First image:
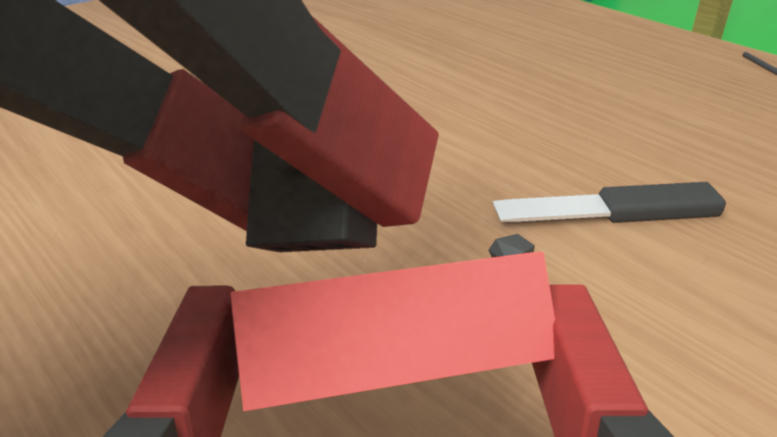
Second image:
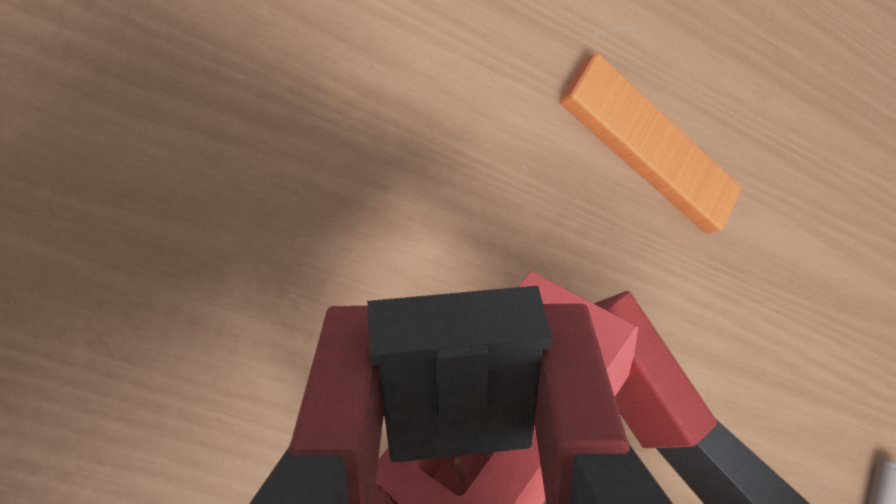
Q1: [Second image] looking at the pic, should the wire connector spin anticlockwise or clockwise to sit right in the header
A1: anticlockwise

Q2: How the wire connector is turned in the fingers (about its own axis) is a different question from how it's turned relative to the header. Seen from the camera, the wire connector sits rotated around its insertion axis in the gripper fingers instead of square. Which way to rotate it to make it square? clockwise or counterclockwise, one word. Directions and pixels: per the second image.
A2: clockwise

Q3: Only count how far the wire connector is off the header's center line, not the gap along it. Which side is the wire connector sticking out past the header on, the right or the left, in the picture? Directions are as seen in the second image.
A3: left

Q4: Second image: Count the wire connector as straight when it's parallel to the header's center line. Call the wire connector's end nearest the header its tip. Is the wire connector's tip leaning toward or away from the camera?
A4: It's leaning toward the camera.

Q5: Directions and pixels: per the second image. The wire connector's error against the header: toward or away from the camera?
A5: Toward

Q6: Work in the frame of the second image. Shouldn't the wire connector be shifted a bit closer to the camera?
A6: No

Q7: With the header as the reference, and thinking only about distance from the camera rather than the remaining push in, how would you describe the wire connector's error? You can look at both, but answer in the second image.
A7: Closer to the camera than the target

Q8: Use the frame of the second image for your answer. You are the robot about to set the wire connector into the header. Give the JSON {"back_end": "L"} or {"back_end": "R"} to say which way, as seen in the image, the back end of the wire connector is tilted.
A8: {"back_end": "R"}

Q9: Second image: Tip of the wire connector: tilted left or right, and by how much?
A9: Left by 7°

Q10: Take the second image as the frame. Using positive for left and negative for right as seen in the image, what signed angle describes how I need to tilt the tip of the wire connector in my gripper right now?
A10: -7°
